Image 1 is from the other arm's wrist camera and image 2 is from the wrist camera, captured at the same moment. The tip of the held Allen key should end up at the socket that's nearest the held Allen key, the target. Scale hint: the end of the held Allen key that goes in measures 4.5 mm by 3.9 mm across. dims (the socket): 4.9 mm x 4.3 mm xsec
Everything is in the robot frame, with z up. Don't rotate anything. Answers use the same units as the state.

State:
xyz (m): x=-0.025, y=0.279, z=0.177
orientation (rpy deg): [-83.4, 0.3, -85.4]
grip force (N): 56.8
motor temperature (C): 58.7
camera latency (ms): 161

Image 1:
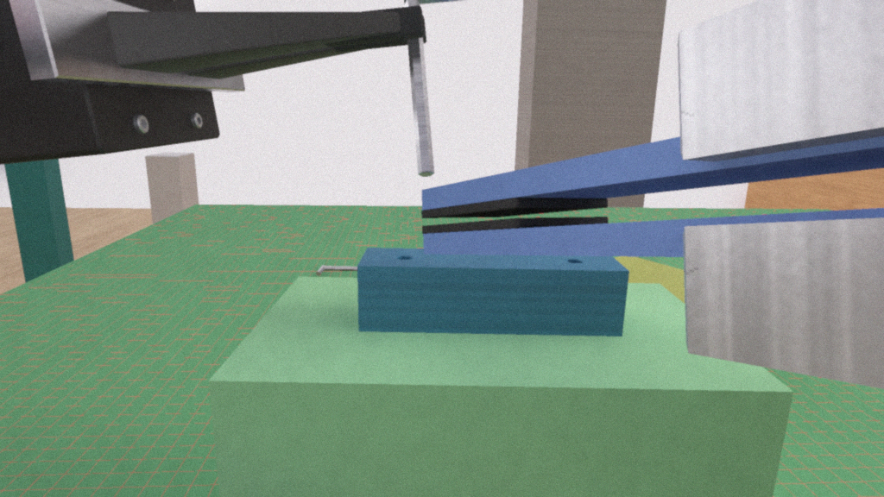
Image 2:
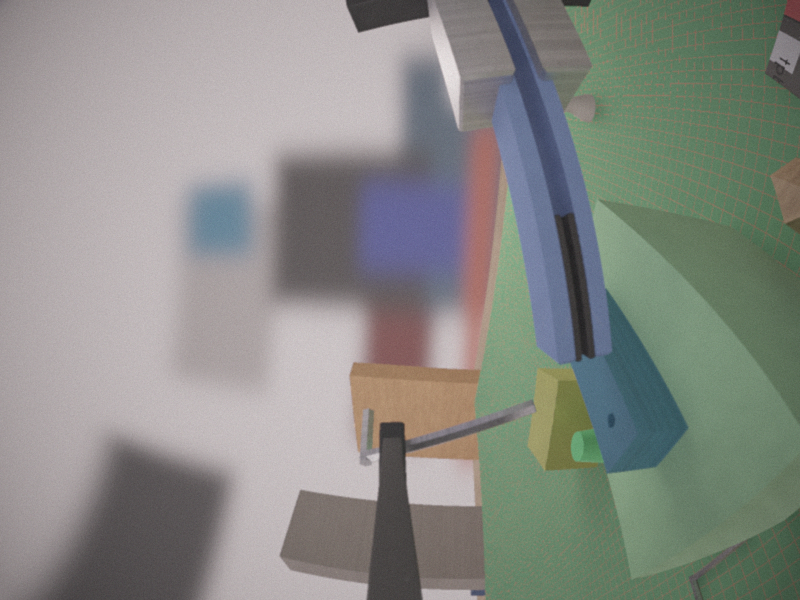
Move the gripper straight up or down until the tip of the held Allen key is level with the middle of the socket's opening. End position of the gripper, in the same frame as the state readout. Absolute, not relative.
x=-0.025, y=0.279, z=0.153
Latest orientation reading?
[-83.4, 0.3, -85.4]
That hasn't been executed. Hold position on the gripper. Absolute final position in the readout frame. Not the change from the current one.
x=-0.025, y=0.279, z=0.177
